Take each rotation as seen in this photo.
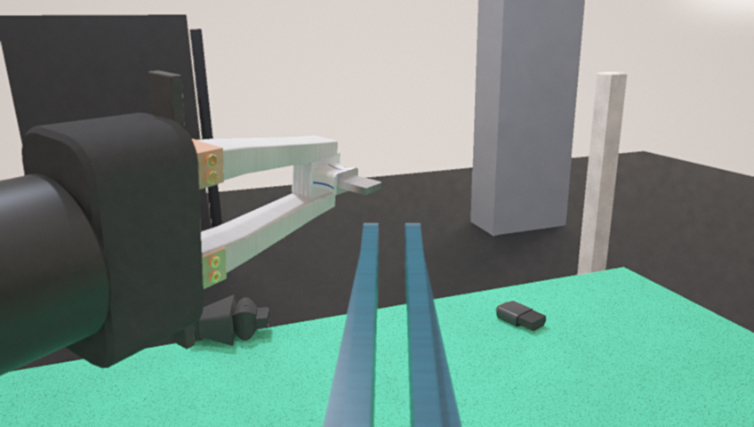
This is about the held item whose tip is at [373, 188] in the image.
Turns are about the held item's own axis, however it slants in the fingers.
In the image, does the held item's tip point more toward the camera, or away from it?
toward
